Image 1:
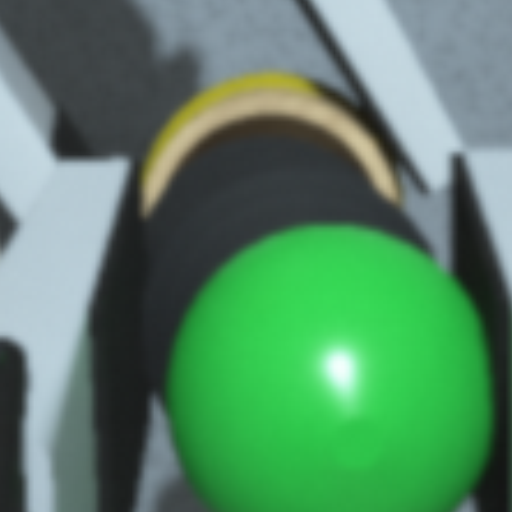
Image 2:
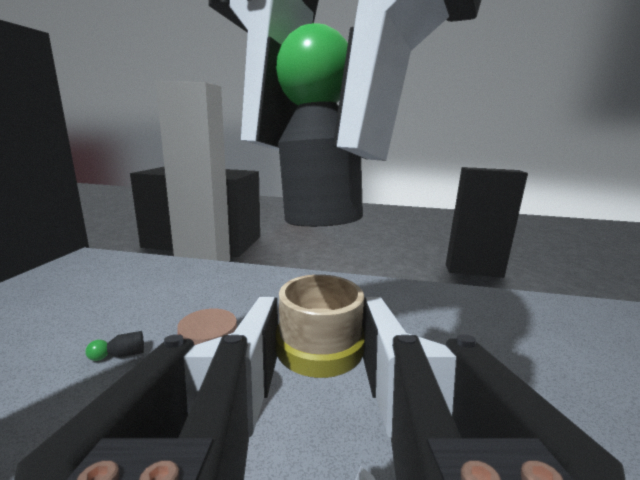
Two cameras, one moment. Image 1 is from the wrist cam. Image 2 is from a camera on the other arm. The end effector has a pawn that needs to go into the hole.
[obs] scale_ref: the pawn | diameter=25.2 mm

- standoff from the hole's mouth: 26.3 mm
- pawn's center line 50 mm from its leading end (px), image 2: (314, 48)
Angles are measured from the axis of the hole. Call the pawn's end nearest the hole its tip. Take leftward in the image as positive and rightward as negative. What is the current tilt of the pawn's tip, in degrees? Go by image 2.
-5°
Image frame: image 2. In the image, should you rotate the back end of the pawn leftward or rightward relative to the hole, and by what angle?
Rightward, 5°
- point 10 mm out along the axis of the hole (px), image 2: (322, 265)
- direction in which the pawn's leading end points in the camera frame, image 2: [0.06, 0.97, 0.24]
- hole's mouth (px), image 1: (270, 226)
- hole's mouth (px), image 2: (321, 291)
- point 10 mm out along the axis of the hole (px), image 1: (268, 240)
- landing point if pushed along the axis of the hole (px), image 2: (321, 291)
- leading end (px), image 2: (323, 218)
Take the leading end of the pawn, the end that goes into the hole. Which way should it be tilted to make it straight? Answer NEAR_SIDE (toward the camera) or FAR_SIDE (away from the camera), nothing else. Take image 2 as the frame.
FAR_SIDE
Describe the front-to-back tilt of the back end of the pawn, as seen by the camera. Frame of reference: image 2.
Leaning away from the camera
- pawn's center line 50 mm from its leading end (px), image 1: (343, 415)
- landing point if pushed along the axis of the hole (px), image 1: (270, 226)
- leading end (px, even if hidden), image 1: (266, 266)
